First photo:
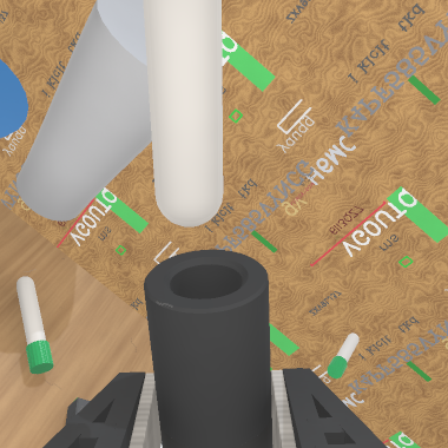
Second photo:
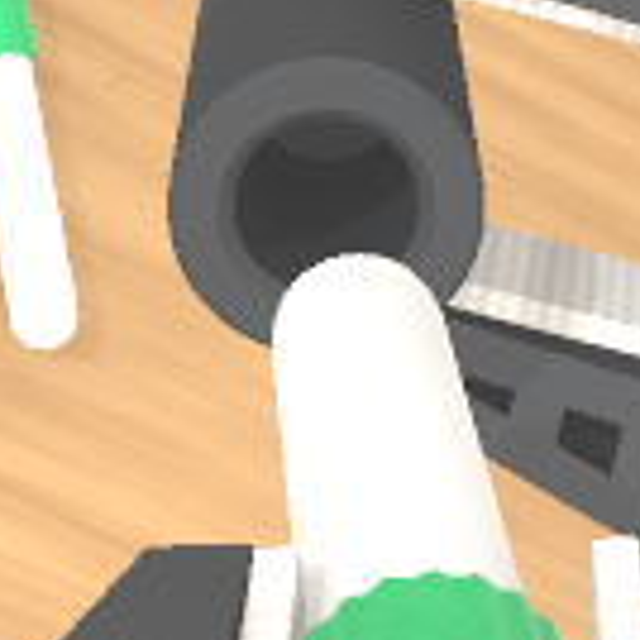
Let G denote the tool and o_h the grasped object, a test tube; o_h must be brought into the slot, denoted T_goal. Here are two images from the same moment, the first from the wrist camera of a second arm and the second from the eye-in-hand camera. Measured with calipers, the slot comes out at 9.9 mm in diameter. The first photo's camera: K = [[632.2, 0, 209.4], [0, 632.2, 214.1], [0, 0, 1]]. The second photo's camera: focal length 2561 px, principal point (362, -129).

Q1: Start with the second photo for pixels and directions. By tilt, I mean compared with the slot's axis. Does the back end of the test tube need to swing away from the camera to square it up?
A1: Yes

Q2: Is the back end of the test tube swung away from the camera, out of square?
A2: No

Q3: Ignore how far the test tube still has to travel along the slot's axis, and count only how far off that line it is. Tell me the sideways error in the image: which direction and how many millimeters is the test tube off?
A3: Right, 1 mm

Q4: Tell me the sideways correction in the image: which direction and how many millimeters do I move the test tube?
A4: Left, 1 mm

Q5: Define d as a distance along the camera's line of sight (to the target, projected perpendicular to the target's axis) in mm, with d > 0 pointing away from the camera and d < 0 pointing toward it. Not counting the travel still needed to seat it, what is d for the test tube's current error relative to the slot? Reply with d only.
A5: 2

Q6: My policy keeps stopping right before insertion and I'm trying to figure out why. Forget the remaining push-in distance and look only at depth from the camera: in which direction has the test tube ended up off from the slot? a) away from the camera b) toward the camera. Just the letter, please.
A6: a

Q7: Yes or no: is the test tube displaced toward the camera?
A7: No

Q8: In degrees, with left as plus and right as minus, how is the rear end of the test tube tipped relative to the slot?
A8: -4°

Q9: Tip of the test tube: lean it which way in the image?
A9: Right
